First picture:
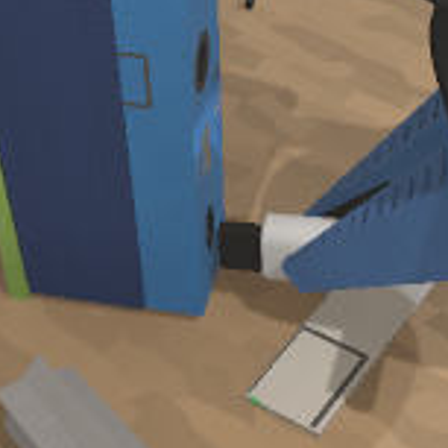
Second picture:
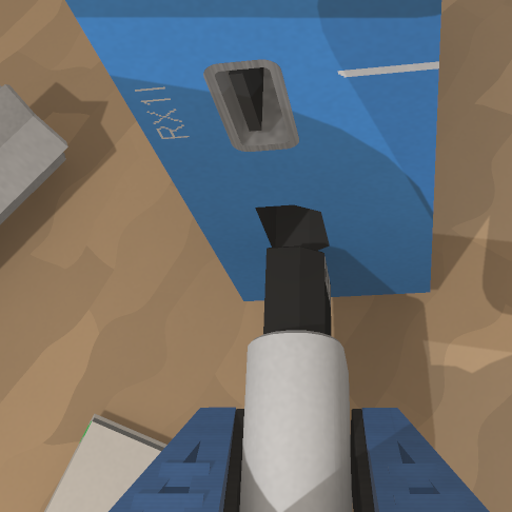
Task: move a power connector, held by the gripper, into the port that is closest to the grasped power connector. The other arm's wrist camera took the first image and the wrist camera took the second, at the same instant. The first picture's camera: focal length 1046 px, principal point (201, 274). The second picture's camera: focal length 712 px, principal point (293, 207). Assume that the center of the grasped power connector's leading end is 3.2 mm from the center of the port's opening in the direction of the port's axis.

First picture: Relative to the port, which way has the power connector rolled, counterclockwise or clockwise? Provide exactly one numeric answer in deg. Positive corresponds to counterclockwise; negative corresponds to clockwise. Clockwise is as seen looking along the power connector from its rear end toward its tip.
-1
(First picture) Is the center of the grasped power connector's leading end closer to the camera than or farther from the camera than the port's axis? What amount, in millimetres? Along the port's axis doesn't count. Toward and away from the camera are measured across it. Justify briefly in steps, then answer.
The first picture: tip at (221, 241), port at (209, 226)
The second picture: tip at (300, 269), port at (295, 231)
Let g be the gap along the axis, d the offset away from the first picture's camera, and s the offset downward in the first picture
s ≈ 3.9 mm
In the first picture it looks 3.8 mm out along the axis: 0.98 g + 0.19 d = 3.8
In the second picture it looks 0.8 mm across the axis (right is positive): 0.82 d - 0.58 s = 0.8
Solving: g = 3.2 mm, d = 3.7 mm
Answer: 3.7 mm farther
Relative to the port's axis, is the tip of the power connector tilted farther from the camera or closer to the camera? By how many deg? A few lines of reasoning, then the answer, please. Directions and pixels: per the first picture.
If it were straight, the power connector would be seen about 80° from end-on
It's seen about 78° from end-on
Its rear end leans 80 - 78 = 2° closer to the camera, so its tip points farther from the camera
Answer: 2 deg farther
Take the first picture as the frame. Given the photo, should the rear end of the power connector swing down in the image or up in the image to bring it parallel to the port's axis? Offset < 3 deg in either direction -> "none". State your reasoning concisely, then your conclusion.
Tip at (221, 241)
20 mm back along its center line: (290, 248)
If it were straight, that would be at (290, 251)
The difference has a component of 2.6 px up in the image
At about 3.53 px/mm, that's 2.6 / 3.53 = 0.7 mm
Its rear end leans asin(0.7 / 20) = 2° that way, so its tip points down in the image
Answer: none
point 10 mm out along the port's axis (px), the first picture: (244, 231)
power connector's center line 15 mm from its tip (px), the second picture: (300, 374)
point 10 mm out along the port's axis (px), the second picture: (295, 301)
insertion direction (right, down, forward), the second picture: [0.01, -0.88, 0.48]
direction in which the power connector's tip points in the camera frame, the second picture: [0.01, -0.85, 0.52]
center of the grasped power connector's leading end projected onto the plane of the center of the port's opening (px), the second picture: (301, 248)
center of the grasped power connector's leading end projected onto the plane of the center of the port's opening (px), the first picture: (210, 240)
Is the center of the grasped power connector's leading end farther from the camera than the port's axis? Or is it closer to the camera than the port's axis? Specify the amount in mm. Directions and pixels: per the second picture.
5.3 mm farther
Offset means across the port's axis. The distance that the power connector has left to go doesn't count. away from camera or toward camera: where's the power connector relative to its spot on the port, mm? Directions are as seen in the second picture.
away from camera, 5.3 mm
